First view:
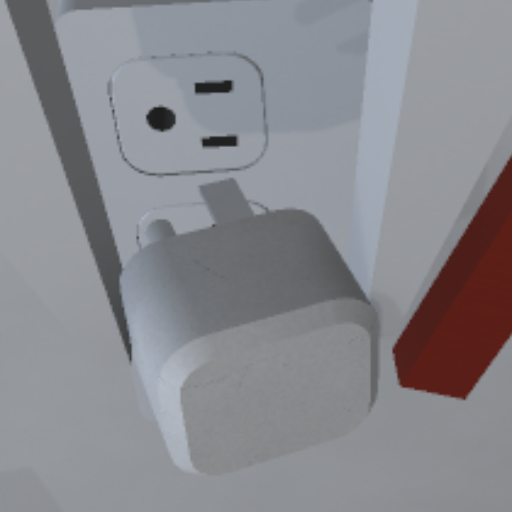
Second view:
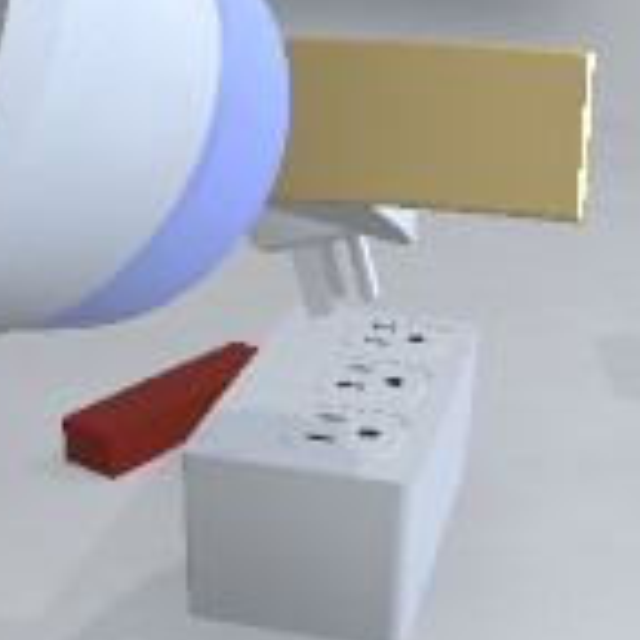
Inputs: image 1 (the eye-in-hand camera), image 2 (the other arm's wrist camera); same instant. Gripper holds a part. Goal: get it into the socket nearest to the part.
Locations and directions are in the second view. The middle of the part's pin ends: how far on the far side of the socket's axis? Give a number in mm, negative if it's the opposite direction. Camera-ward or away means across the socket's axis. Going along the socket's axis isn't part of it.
-2.3

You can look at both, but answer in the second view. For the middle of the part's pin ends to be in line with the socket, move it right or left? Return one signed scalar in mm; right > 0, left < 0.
0.4

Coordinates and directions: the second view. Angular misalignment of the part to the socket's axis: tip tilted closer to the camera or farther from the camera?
closer
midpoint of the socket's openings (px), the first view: (191, 116)
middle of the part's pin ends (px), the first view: (191, 220)
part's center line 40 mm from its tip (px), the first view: (267, 375)
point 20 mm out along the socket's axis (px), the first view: (192, 177)
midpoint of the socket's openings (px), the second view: (345, 430)
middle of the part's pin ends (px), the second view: (348, 303)
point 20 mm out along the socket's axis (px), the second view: (348, 358)
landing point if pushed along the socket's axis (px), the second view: (343, 434)
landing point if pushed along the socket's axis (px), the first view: (189, 106)

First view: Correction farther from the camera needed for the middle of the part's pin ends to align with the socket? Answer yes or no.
yes

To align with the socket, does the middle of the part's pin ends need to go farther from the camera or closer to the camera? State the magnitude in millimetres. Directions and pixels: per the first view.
farther, 2.4 mm
